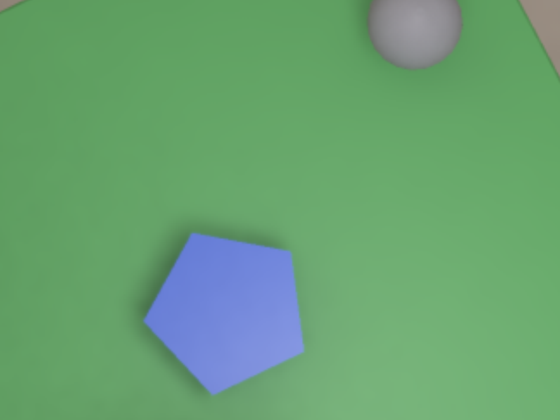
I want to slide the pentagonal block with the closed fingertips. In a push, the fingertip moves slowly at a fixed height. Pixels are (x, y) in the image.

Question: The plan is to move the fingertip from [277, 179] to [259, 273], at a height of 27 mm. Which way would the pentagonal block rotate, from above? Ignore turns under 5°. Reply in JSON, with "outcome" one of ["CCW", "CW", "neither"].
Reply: {"outcome": "CW"}
